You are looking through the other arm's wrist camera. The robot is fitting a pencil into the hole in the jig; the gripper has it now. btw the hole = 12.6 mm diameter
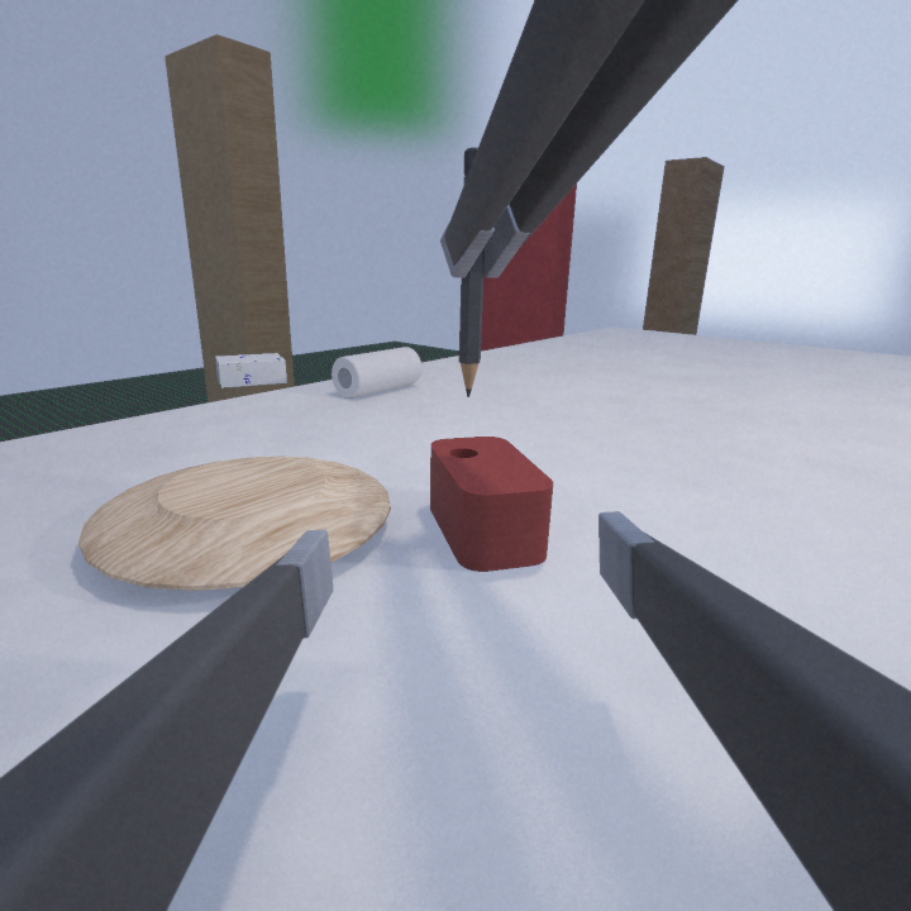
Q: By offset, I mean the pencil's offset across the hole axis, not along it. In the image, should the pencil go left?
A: Yes

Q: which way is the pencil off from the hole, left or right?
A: right
